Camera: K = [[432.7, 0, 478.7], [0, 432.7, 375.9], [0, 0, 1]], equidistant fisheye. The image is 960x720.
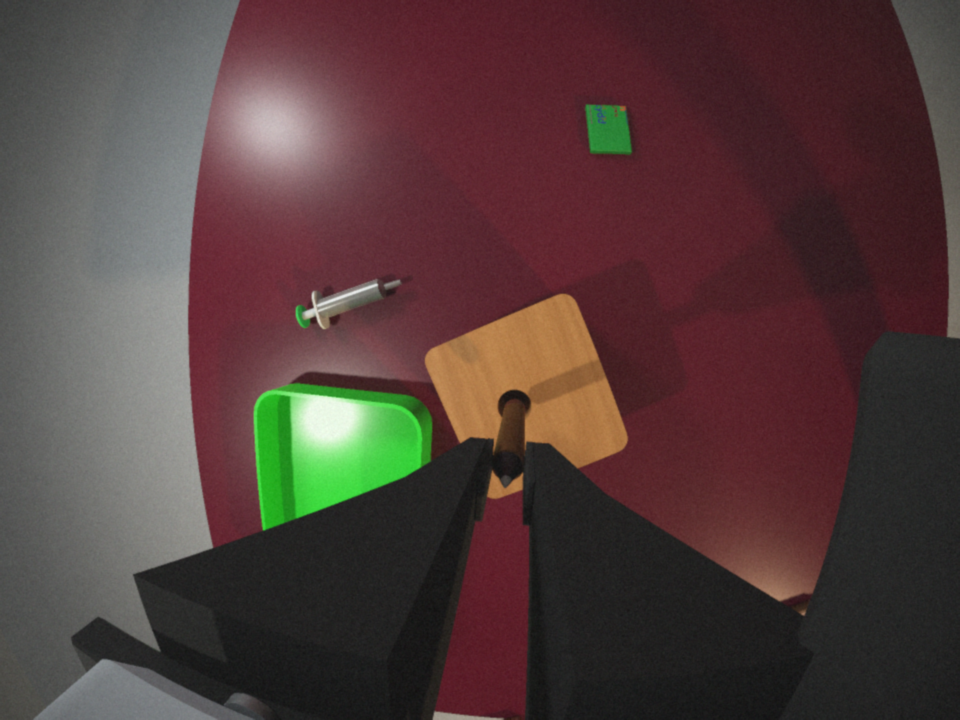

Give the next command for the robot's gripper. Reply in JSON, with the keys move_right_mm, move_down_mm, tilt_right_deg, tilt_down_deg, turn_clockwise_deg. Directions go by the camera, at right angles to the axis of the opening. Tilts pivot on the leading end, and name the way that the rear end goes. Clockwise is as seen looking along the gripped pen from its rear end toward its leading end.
{"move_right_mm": -0.4, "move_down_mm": 1.6, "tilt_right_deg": 0, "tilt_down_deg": 0, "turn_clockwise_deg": 0}
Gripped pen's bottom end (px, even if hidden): (514, 409)
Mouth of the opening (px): (514, 406)
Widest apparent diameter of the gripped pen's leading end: 17 px
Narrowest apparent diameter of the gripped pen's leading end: 16 px
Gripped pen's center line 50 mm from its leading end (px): (511, 439)
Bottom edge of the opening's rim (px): (514, 423)
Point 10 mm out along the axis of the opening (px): (514, 410)
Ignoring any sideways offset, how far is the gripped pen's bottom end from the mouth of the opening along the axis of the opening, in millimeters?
Can't tell exactly when looking along the axis: probably 8 to 31 mm. A look from the side would help.
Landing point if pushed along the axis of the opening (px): (515, 403)
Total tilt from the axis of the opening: 0 deg
